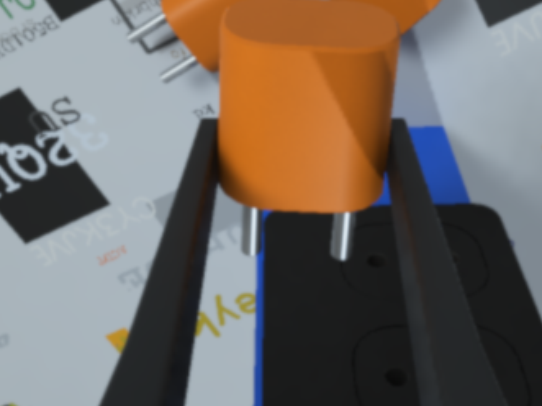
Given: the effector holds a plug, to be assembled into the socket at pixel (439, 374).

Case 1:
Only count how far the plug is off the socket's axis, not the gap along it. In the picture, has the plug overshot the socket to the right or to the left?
It has overshot to the left.

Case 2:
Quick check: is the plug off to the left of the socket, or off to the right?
It's off to the left.

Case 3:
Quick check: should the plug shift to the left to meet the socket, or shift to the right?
It should shift to the right.

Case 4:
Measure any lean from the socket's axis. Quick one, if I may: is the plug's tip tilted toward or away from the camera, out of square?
Toward

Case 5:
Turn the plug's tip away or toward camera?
away

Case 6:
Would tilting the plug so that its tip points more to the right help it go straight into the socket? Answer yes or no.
yes

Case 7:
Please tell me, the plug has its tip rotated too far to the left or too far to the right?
Too far to the left.

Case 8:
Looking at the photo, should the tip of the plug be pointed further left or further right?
It should be pointed further right.

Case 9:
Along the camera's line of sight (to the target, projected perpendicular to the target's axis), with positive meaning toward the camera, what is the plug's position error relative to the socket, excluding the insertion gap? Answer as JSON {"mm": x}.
{"mm": -2.5}

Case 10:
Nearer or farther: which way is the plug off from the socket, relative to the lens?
Farther

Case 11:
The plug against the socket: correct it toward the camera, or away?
toward the camera

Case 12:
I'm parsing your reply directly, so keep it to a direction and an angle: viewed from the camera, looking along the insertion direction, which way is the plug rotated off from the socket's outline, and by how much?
clockwise 2°

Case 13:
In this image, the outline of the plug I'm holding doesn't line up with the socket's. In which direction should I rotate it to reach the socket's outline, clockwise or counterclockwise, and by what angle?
Counterclockwise, 2°.
